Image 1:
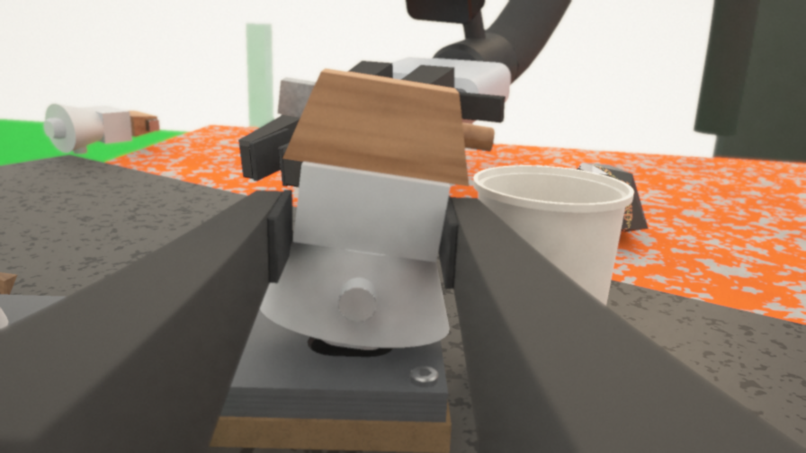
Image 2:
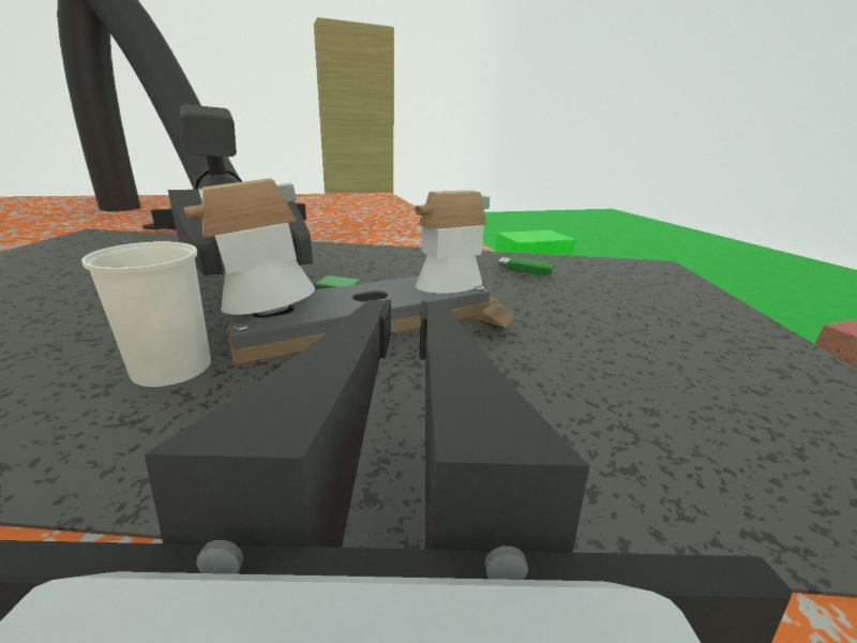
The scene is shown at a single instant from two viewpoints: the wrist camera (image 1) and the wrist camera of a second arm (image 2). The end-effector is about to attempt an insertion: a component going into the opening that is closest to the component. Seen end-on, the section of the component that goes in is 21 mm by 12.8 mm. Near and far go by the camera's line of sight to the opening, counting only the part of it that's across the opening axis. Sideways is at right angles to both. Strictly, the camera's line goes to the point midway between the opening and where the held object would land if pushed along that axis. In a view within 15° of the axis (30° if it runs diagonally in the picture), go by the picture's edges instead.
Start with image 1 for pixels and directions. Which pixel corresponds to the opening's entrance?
(351, 342)
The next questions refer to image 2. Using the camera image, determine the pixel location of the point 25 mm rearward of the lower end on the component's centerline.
(261, 268)
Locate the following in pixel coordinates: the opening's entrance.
(272, 310)
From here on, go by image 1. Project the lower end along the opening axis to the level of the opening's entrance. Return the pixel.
(351, 341)
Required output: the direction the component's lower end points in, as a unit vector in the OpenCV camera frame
[-0.16, 0.94, 0.31]
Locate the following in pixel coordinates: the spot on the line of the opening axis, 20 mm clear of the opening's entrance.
(353, 273)
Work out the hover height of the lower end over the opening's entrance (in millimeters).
1
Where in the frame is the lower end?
(351, 337)
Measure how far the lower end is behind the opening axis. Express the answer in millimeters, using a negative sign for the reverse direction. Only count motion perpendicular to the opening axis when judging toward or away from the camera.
0
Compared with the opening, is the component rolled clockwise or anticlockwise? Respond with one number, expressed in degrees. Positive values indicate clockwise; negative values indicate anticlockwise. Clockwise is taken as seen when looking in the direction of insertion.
0
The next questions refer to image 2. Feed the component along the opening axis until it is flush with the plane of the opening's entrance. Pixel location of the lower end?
(273, 311)
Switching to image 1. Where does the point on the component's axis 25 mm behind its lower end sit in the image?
(364, 252)
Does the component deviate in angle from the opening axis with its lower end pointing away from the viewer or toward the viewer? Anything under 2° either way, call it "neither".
neither
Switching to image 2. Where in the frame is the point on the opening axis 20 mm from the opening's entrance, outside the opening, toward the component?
(268, 277)
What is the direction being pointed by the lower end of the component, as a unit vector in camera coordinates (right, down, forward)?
[0.06, 0.88, 0.47]
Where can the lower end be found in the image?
(272, 309)
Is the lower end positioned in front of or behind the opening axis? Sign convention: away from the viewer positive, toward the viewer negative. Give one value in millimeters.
0
